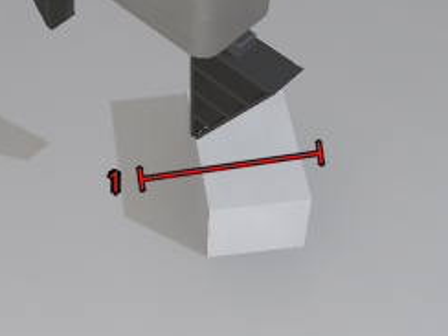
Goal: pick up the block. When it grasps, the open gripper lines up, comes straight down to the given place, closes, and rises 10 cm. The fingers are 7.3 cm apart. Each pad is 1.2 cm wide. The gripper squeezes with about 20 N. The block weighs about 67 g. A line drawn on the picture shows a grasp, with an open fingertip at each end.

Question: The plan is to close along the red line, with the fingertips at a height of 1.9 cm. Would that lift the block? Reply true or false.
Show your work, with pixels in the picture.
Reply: Open fingertips: [141, 179] and [320, 152]
Way in: clear.
The fingers overlap it by 1.3 cm from their tips.
Width at the pads: 3.9 cm
Once gripped, the pads press on it head-on.
Weight: about 67 g
Center of mass: [244, 166], 0.1 cm horizontally from the middle of where it's gripped
The pads can hold that.
Answer: true
